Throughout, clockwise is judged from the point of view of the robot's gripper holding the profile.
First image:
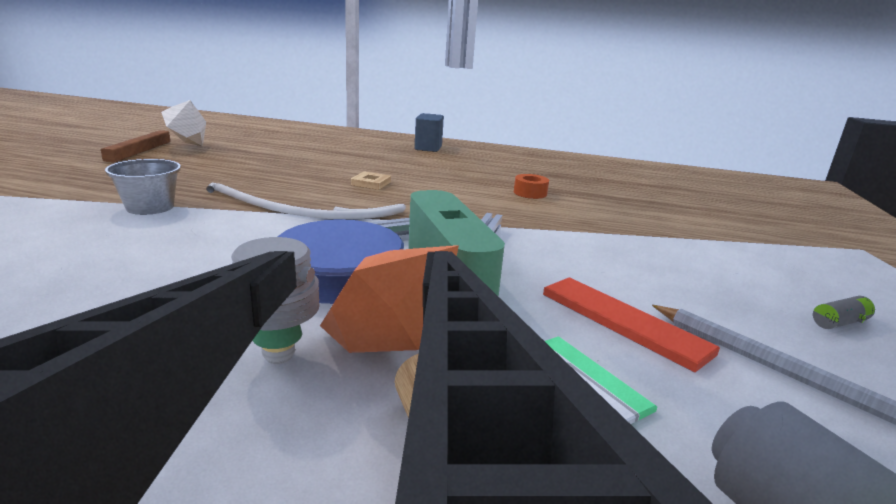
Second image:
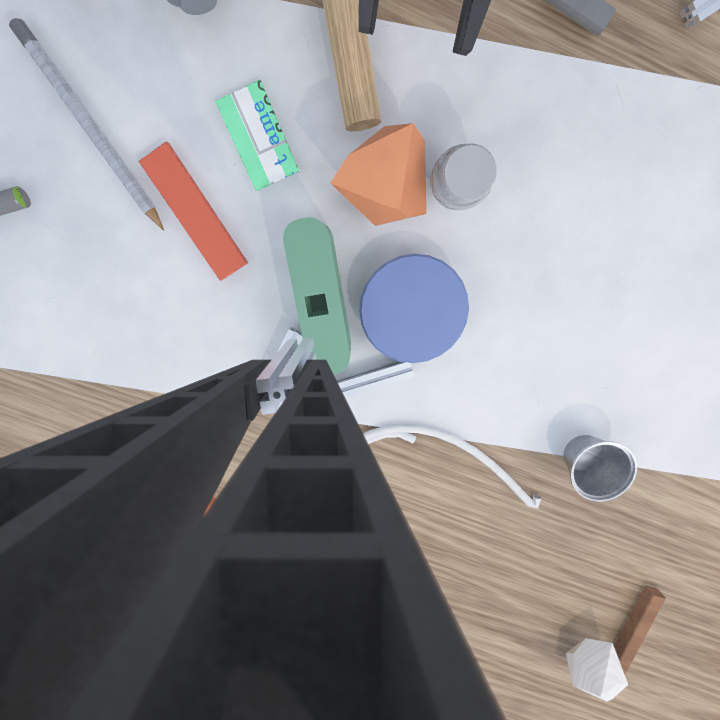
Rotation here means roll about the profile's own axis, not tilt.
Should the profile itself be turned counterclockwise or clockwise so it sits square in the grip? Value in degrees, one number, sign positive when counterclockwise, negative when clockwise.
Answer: -8

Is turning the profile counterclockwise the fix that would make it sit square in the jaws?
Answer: no
